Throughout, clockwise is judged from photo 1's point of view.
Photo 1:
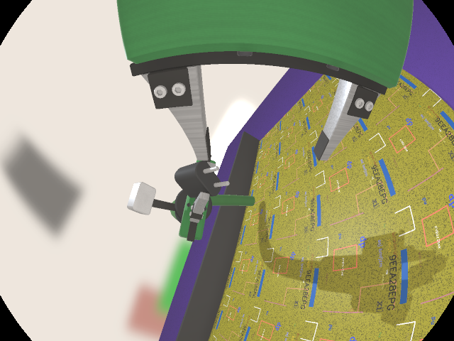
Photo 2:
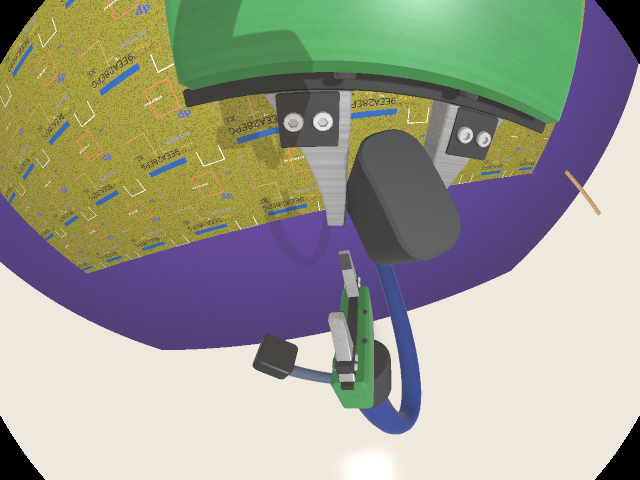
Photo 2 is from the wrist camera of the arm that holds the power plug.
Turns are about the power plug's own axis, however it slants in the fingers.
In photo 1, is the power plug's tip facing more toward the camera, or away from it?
toward

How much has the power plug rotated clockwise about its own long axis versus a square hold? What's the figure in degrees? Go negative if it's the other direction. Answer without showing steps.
23

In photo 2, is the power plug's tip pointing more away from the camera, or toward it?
away
